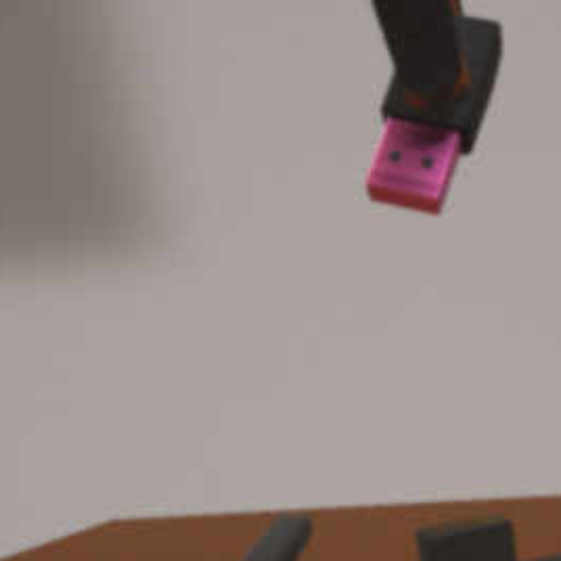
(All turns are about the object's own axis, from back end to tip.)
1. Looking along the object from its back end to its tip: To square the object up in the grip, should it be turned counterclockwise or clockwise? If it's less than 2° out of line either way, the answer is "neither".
counterclockwise
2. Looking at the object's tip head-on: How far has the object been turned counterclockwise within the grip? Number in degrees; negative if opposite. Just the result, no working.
11.8
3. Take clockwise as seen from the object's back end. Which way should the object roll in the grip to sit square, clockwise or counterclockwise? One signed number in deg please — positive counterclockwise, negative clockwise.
11.8
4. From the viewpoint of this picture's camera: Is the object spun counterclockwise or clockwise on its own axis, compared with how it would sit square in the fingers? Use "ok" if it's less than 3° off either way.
counterclockwise
